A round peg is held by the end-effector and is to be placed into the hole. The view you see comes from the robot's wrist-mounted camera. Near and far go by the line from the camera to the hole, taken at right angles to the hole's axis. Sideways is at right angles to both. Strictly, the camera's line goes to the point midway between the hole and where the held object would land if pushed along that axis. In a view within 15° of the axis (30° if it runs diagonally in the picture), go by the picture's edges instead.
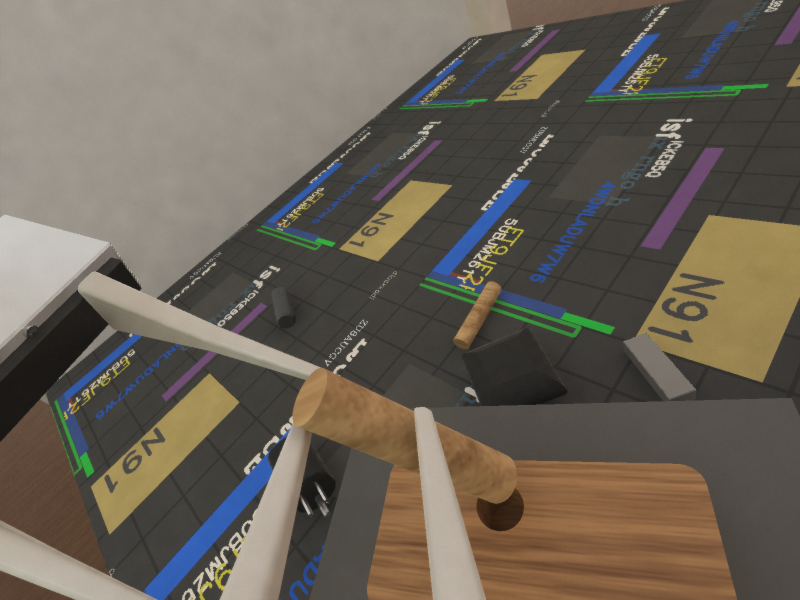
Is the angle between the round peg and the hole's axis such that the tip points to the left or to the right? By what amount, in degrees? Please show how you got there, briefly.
Tip at [497, 478]
50 mm back along its center line: [363, 419]
If it were straight, that would be at [446, 384]
The difference has a component of 93.2 px to the left
At about 4.29 px/mm, that's 93.2 / 4.29 = 21.7 mm
Its top leans asin(21.7 / 50) = 26° that way, so its tip points to the right
Answer: 26° right
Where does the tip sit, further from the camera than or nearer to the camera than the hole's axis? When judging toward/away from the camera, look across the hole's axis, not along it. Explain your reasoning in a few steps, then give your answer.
Tip at [497, 478], hole at [499, 505]
Gap along the axis ≈ 11.3 mm
Pushed straight in, it lands at [506, 493]
Its miss has a component of 7.6 px further from the camera
Scale that way ≈ 3.32 px/mm
Offset = 7.6 / 3.32 = 2.3 mm
Answer: Further
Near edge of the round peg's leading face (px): [508, 498]
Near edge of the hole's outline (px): [512, 528]
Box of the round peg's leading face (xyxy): [480, 454, 517, 503]
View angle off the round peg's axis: 43°
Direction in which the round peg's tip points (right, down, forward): [0.76, 0.47, 0.45]
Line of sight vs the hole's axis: 23°
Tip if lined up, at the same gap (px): [490, 491]
